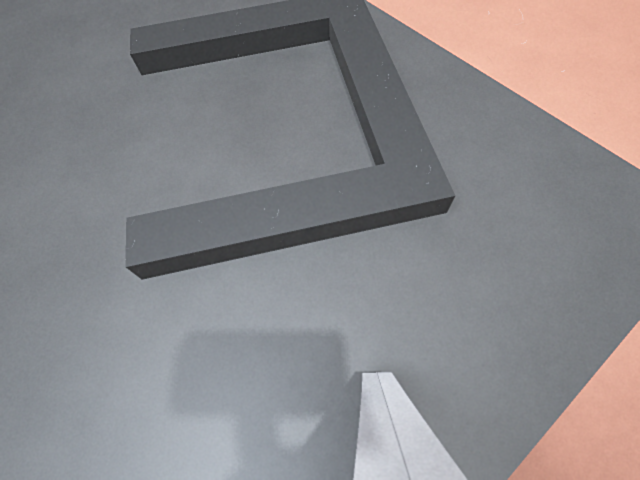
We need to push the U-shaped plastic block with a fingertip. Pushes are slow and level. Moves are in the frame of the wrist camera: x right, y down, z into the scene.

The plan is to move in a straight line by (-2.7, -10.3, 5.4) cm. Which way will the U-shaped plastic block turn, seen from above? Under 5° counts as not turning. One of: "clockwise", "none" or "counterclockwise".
none
